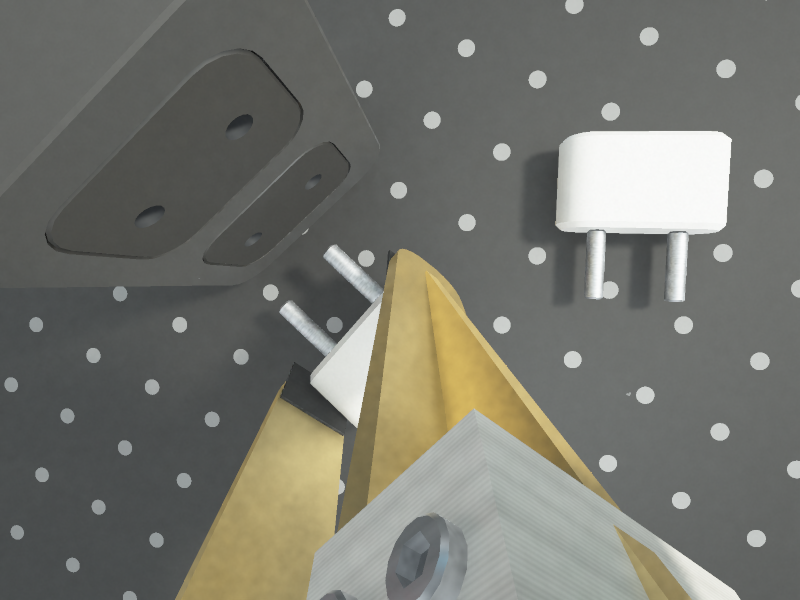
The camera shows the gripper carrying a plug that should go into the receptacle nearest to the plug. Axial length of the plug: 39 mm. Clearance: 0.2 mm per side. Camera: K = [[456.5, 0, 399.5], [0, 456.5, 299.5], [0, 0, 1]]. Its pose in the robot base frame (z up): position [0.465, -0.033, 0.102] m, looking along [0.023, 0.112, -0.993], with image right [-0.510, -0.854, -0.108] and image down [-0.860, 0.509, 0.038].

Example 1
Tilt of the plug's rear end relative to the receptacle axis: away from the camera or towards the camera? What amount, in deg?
Towards, 1°
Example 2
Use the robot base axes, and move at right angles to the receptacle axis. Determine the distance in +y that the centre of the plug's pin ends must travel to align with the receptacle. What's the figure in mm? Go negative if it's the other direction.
-8.2
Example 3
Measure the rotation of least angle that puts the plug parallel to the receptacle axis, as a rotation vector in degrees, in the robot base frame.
[0, 0, -5]
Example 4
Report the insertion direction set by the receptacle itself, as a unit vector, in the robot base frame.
[0.98, 0.19, 0.00]
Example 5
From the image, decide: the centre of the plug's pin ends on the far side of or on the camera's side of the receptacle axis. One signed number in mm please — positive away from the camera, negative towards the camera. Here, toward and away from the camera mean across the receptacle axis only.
+10.1
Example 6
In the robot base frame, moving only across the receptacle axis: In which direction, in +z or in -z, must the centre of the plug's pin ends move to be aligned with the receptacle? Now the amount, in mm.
+z, 8.6 mm
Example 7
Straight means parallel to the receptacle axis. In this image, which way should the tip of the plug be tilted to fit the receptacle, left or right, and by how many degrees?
Right, 5 degrees
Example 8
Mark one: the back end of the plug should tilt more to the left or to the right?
left
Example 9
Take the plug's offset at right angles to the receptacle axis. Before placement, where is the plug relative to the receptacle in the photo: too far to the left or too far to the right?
It's too far to the left.
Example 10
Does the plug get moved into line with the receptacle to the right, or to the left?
right
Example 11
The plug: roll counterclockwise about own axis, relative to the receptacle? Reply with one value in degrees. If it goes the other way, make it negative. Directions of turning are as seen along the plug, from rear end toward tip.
+13
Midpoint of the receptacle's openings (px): (283, 211)
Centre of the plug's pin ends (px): (305, 278)
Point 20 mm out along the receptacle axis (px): (341, 277)
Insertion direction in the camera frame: [-0.66, -0.75, 0.04]
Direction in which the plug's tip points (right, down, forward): [-0.73, -0.68, 0.05]
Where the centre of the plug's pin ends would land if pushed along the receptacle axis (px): (271, 239)
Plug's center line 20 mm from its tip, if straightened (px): (359, 339)
